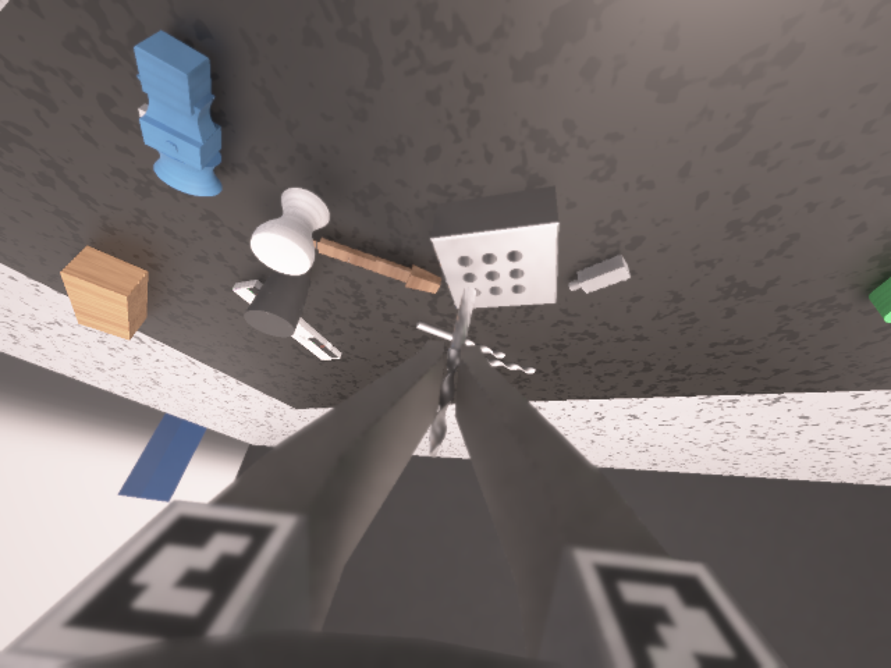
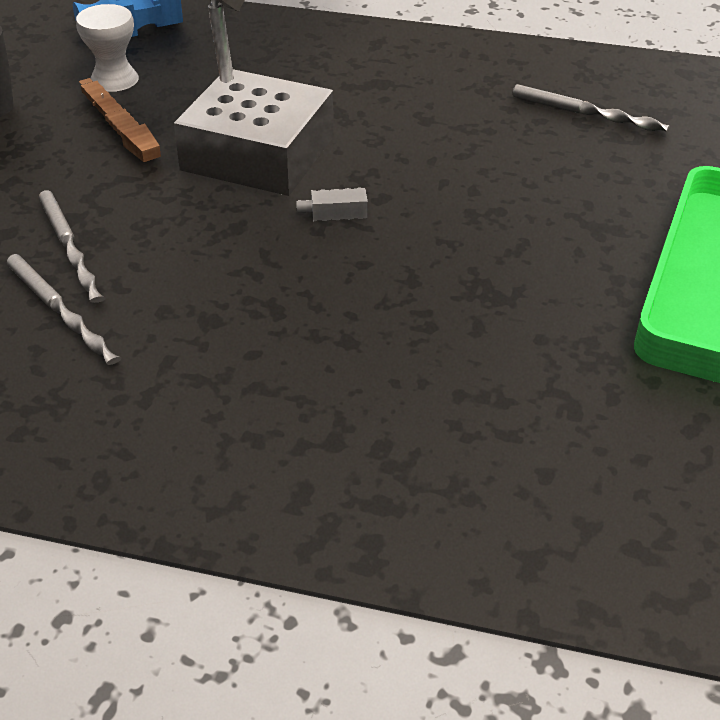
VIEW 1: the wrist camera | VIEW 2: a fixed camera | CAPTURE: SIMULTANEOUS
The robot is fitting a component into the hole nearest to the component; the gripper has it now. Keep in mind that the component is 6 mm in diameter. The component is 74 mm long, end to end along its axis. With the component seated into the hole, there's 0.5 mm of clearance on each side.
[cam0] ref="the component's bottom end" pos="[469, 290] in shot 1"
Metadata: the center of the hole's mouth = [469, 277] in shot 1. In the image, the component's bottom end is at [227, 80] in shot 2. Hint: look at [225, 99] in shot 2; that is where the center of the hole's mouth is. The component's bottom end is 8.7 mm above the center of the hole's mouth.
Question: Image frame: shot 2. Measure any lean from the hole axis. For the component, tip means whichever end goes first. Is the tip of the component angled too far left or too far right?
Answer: Too far right
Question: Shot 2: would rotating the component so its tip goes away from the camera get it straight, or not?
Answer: yes
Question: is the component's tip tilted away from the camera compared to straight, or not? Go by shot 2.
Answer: no
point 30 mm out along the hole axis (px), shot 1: [464, 330]
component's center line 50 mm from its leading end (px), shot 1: [447, 389]
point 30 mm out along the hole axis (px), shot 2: [219, 34]
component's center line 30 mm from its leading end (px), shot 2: [216, 12]
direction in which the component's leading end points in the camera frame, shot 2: [0.07, 0.76, 0.65]
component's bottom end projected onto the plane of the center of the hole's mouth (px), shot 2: [228, 98]
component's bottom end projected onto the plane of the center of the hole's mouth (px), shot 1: [471, 276]
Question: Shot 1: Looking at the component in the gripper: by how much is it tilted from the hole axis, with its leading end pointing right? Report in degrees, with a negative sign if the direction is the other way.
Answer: 5
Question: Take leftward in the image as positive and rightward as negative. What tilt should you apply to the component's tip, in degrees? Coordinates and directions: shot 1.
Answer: 5°
